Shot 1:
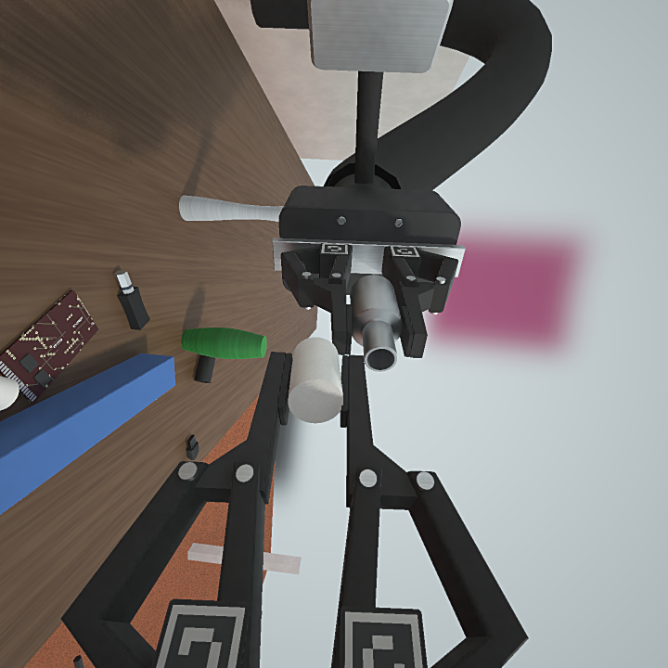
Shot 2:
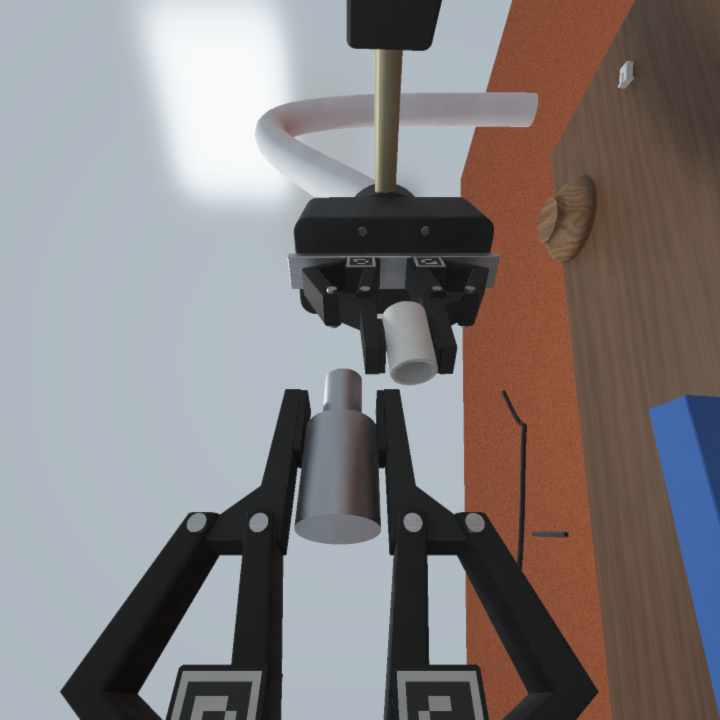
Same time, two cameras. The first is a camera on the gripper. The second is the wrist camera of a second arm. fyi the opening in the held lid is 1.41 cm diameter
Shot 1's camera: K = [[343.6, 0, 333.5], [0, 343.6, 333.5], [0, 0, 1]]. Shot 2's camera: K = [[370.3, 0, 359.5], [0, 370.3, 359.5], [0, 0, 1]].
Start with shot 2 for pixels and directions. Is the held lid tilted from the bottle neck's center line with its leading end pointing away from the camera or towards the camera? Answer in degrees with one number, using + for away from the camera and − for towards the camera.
8.1
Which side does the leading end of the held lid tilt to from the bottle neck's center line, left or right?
right
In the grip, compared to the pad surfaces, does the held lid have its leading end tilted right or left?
right
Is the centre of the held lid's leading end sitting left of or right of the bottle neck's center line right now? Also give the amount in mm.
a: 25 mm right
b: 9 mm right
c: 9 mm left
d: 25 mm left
a
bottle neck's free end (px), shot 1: [380, 359]
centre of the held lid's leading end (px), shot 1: [315, 356]
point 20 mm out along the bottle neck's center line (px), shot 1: [385, 396]
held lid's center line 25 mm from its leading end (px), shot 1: [315, 397]
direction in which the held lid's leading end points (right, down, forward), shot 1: [-0.05, -0.46, 0.89]
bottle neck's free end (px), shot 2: [343, 379]
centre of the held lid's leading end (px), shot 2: [414, 373]
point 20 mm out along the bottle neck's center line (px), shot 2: [345, 341]
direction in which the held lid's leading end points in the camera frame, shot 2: [0.07, 0.81, -0.58]
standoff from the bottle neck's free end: 2 mm
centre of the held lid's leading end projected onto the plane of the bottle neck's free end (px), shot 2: [414, 376]
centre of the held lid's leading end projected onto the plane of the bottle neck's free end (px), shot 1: [316, 353]
